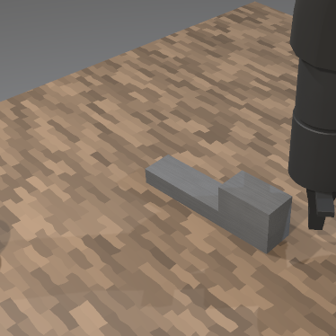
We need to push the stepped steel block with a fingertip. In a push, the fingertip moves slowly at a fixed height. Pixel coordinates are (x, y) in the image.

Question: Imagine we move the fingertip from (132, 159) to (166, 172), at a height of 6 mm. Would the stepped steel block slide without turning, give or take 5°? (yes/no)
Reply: yes
